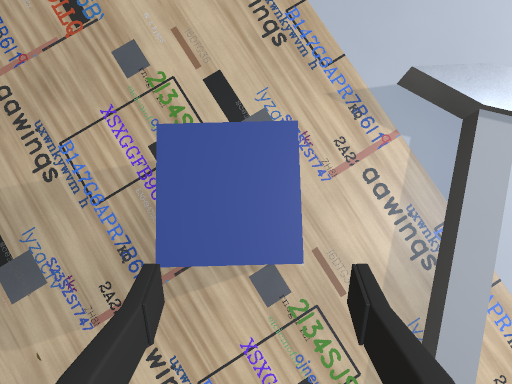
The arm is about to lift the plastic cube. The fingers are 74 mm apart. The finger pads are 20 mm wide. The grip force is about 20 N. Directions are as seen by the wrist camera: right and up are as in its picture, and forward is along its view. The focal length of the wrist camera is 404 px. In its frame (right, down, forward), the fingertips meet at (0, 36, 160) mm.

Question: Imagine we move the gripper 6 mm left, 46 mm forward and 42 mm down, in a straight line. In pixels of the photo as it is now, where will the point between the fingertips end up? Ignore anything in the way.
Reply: (243, 344)

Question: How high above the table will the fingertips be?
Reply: 20 mm

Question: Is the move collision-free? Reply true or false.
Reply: true
